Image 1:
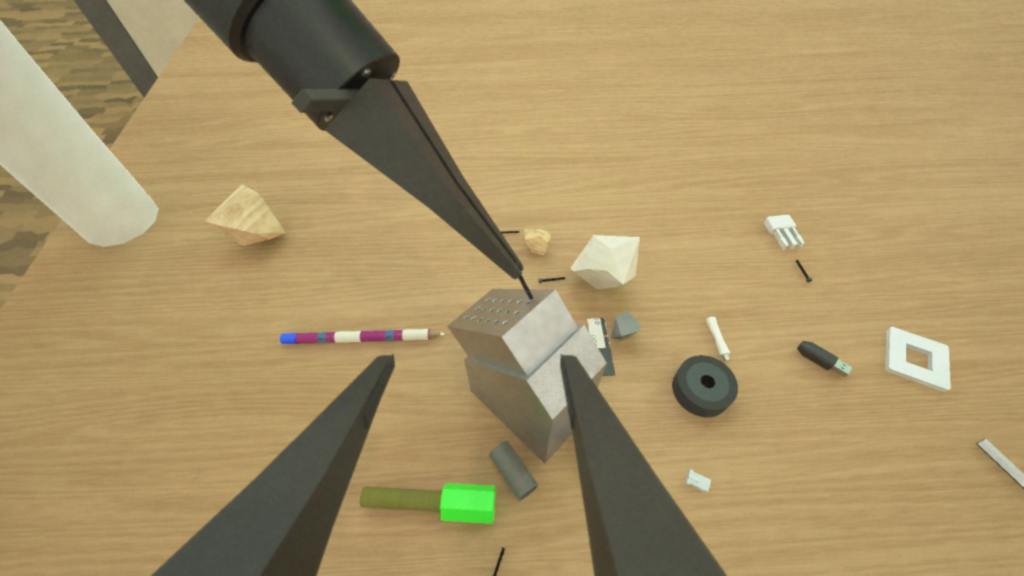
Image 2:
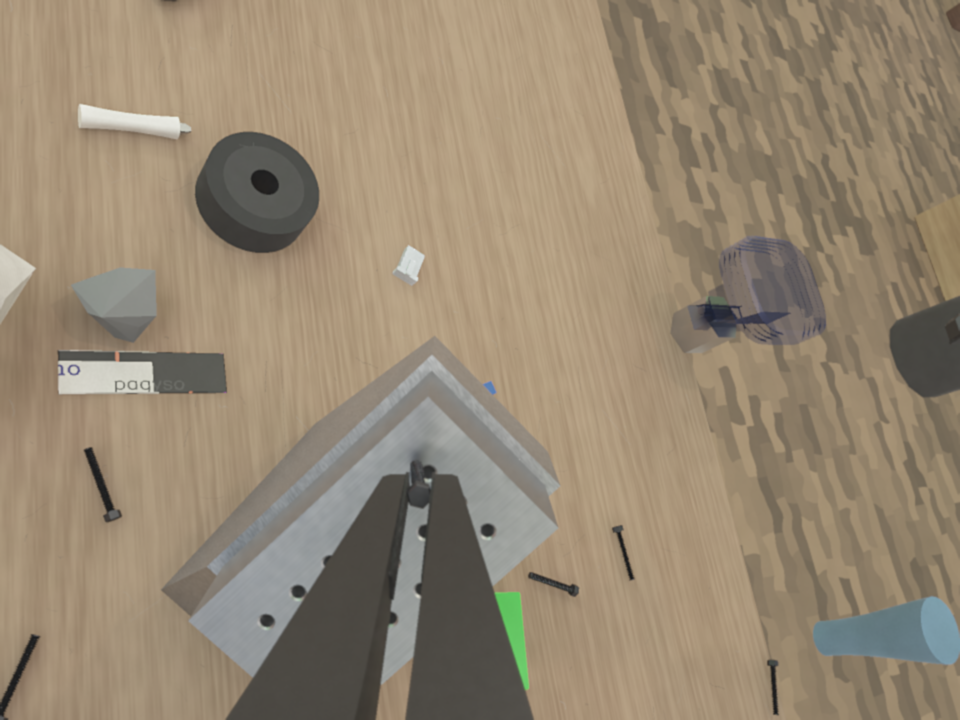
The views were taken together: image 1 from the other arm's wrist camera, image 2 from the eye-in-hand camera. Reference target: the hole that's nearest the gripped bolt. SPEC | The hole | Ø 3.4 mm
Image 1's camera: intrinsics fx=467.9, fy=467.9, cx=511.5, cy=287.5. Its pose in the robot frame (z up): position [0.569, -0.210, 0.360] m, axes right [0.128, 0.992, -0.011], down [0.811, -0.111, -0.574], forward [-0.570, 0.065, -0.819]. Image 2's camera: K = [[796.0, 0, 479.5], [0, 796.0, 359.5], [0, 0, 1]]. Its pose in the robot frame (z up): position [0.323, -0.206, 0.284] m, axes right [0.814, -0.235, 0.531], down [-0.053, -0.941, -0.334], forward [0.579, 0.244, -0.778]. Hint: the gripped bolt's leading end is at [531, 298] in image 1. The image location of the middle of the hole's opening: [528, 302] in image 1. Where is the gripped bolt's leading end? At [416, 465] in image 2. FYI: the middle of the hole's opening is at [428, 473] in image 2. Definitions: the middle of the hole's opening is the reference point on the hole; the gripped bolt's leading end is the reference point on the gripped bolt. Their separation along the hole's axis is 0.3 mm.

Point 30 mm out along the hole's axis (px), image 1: [502, 260]
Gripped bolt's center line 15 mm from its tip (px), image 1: [520, 278]
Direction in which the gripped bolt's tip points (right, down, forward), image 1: [0.44, 0.81, 0.39]
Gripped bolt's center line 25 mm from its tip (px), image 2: [419, 496]
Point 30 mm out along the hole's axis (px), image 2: [423, 525]
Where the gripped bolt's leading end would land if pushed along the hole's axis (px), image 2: [416, 465]
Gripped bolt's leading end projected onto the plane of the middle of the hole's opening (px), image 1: [531, 298]
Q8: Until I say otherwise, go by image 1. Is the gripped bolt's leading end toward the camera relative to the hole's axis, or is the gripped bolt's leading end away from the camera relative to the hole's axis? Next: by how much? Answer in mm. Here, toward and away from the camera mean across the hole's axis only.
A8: Away, 2.0 mm
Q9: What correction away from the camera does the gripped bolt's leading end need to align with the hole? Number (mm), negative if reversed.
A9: -2.0
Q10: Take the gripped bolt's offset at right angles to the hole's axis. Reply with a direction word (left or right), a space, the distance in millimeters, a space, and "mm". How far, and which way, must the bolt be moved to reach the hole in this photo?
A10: left 2.7 mm
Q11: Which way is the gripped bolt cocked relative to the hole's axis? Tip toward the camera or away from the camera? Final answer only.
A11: Away
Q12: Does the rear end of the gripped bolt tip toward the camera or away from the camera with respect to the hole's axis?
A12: Toward
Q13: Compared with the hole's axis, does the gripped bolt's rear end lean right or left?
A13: Right
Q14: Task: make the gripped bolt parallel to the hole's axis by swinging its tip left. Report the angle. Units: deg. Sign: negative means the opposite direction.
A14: -3
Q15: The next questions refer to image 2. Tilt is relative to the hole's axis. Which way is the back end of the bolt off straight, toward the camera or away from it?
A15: Toward the camera, by 5°.
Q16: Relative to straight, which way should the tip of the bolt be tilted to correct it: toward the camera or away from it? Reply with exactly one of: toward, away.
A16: toward
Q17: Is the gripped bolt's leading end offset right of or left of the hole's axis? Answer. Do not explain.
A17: Left
